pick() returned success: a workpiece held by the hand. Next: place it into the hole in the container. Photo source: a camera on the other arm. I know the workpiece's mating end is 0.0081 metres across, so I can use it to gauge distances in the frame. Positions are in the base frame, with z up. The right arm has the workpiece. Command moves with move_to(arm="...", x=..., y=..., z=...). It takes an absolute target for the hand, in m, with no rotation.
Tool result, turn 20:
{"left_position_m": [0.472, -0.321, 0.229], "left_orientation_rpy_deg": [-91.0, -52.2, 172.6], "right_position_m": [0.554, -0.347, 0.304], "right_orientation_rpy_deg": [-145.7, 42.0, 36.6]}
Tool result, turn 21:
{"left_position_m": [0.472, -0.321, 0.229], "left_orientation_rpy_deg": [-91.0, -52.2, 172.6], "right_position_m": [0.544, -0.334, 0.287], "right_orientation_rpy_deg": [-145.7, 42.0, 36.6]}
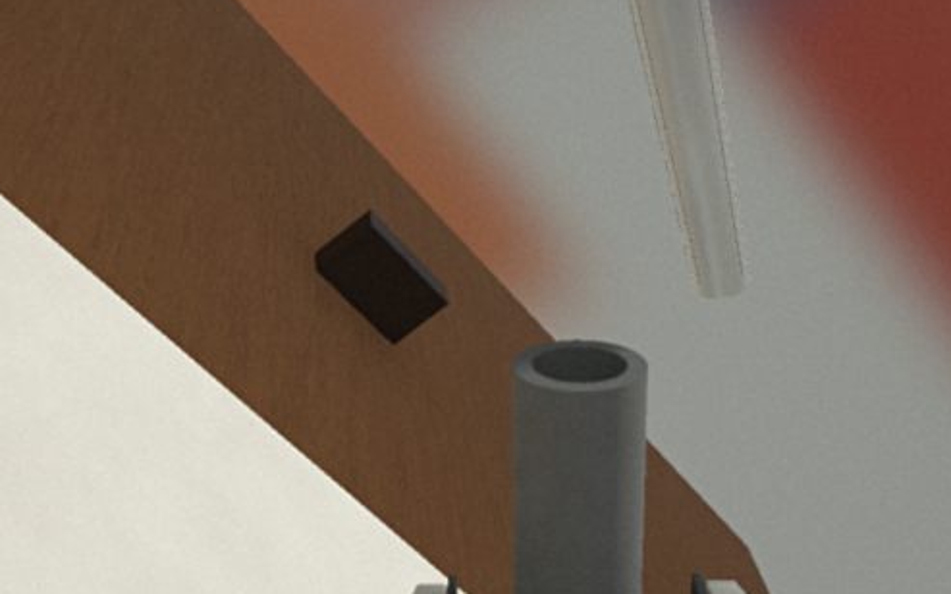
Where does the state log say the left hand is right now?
[0.472, -0.321, 0.229]
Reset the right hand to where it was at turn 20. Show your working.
Now at [0.544, -0.334, 0.287]
Move by [0.010, -0.013, 0.017]
x: 0.544 + 0.010 = 0.554
y: -0.334 - 0.013 = -0.347
z: 0.287 + 0.017 = 0.304
Answer: move_to(arm="right", x=0.554, y=-0.347, z=0.304)
